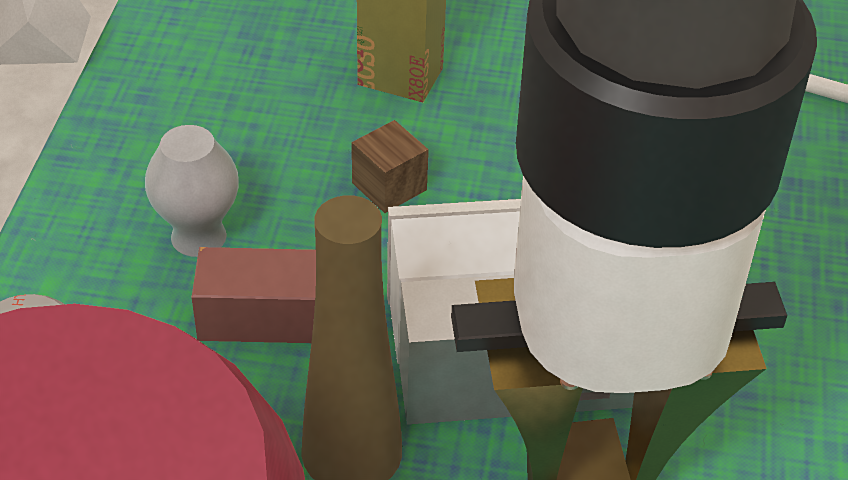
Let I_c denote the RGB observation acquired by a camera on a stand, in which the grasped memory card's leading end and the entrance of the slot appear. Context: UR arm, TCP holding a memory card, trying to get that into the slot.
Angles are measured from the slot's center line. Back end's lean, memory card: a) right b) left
a
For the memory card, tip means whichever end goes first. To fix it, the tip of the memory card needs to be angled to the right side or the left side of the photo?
It needs to be angled to the right side.
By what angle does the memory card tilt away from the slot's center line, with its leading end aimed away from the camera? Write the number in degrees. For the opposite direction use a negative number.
-3
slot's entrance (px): [569, 397]
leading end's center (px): [575, 423]
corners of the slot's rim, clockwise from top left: [529, 396], [610, 390], [609, 398], [528, 404]
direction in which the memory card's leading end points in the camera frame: [-0.15, -0.76, 0.64]
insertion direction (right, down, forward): [-0.11, -0.73, 0.68]
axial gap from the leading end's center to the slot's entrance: 9.9 mm
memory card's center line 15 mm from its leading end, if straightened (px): [584, 463]
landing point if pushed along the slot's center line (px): [569, 397]
